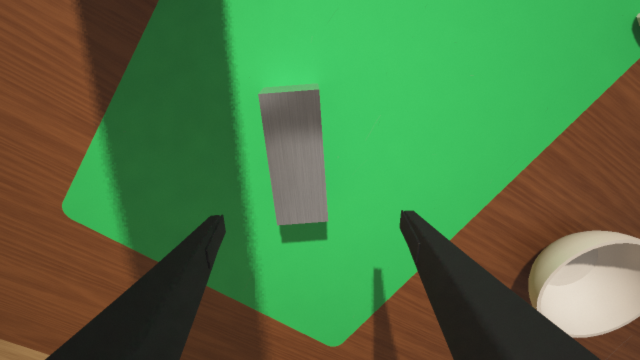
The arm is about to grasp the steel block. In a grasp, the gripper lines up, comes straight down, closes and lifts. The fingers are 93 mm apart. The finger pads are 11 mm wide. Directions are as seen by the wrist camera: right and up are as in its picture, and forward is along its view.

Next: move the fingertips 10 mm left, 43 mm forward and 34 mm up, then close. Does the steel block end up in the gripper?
Yes.

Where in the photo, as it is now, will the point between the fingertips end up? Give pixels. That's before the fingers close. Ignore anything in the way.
[299, 161]

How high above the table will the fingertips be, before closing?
21 mm
